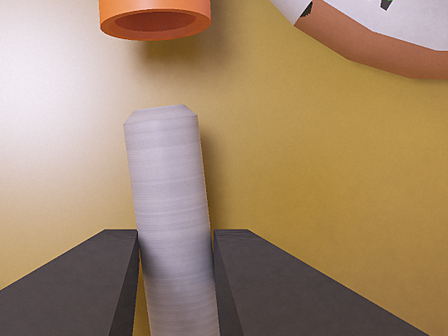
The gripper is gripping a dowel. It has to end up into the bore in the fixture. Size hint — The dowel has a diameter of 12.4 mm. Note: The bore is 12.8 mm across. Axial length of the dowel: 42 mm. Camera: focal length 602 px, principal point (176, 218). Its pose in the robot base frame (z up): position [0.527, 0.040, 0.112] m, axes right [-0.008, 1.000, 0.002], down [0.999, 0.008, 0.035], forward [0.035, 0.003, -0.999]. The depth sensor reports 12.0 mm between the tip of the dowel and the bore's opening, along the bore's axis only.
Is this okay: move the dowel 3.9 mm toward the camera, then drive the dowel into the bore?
No. Swing the dowel's rear end 4° left and 7° toward the camera, pivoting on its tip. Then make that move, and slide it straight in.
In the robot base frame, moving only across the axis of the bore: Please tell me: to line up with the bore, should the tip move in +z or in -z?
+z
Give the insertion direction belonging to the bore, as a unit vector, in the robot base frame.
[-1.00, -0.06, 0.00]
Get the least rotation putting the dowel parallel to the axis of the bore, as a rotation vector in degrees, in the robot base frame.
[0, -7, -4]
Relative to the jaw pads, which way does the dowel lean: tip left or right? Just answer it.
Left
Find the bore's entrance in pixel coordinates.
(155, 26)
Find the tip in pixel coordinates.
(158, 107)
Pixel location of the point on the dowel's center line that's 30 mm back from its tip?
(180, 283)
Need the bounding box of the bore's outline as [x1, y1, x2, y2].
[114, 13, 196, 37]
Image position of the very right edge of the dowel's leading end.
(184, 104)
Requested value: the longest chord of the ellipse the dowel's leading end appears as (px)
51 px
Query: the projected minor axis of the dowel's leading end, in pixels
1 px
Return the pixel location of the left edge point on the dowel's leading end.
(133, 110)
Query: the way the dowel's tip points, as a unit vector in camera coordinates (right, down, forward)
[-0.12, -0.98, -0.16]
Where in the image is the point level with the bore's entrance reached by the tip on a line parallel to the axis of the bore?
(154, 33)
